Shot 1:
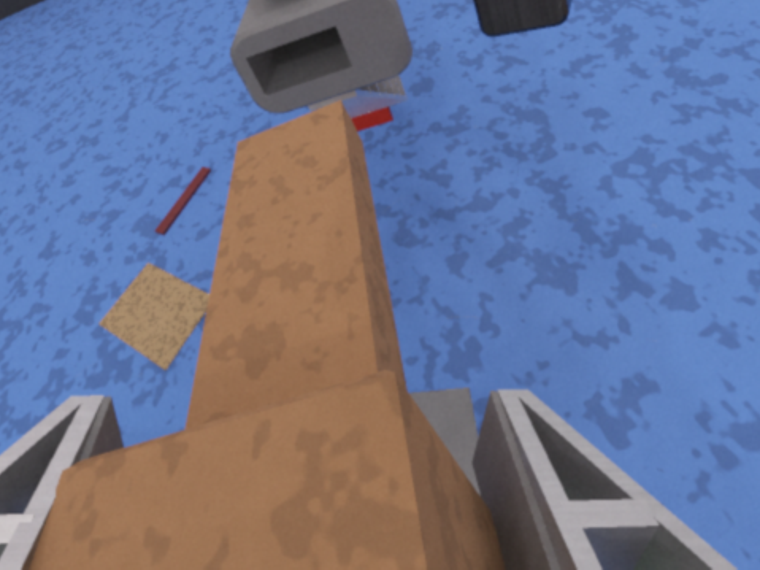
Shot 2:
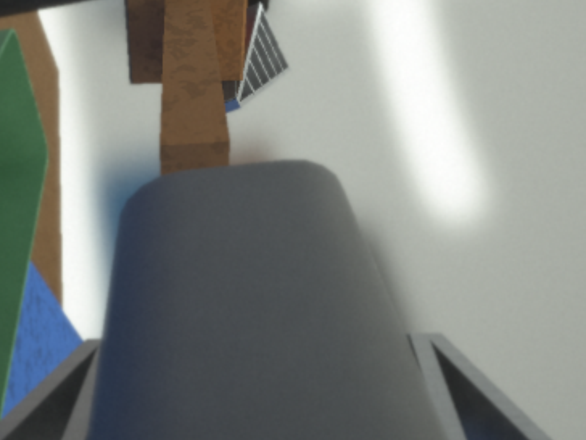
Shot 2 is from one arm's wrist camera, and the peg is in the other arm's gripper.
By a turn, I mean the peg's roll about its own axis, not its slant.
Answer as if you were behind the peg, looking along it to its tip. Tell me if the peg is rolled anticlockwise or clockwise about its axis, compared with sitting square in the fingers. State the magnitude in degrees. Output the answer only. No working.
anticlockwise, 26 degrees
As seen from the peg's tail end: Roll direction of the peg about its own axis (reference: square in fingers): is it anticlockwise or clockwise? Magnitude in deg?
anticlockwise, 26 degrees
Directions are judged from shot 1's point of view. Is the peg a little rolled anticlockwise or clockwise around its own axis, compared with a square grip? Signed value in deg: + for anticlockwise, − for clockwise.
26
